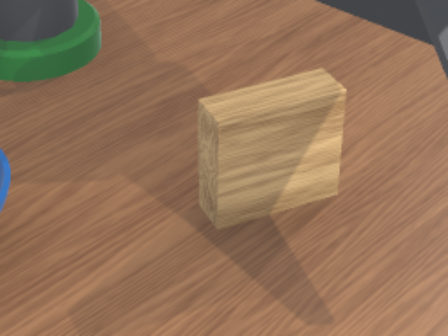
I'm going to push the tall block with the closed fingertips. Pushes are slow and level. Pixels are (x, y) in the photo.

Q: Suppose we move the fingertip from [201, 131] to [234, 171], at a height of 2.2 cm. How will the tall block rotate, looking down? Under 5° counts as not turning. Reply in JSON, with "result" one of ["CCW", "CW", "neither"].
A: {"result": "CCW"}
